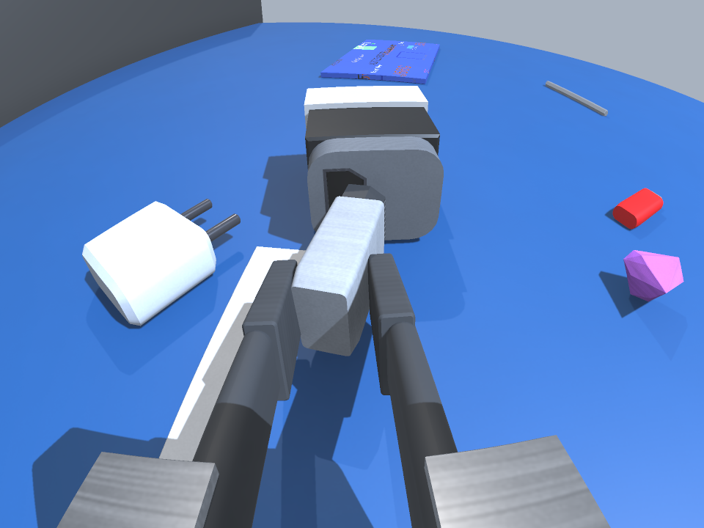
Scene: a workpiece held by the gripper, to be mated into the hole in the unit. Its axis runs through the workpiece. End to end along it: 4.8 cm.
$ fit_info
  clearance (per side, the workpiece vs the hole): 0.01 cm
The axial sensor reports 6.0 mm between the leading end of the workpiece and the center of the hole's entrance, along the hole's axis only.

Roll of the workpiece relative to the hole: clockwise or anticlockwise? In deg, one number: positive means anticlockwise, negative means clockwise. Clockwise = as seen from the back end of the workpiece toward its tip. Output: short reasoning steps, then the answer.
Across its tip, its midline runs from [350, 213] to [385, 217]
Matched to the hole, that would run from [350, 213] to [385, 218]
So it's rolled about 2° anticlockwise
=> 2

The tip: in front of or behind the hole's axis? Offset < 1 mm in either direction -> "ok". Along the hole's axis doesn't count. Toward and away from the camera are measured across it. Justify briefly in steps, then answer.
Tip at [367, 215], hole at [345, 201]
Gap along the axis ≈ 6.0 mm
Pushed straight in, it lands at [366, 205]
Its miss has a component of 6.4 px away from the viewer
Scale that way ≈ 2.45 px/mm
Offset = 6.4 / 2.45 = 2.6 mm
=> behind

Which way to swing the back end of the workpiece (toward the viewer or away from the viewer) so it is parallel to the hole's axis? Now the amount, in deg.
2° away

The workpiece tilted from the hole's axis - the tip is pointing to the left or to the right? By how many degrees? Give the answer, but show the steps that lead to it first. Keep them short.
Tip at [367, 215]
30 mm back along its center line: [342, 275]
If it were straight, that would be at [376, 278]
The difference has a component of 33.2 px to the left
At about 3.64 px/mm, that's 33.2 / 3.64 = 9.1 mm
Its back end leans asin(9.1 / 30) = 18° that way, so its tip points to the right
=> 18° right
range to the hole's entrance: 13.7 cm
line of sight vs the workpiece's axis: 36°
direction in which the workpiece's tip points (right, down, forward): [0.26, -0.64, 0.72]
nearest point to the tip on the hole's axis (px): [346, 211]
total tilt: 18°
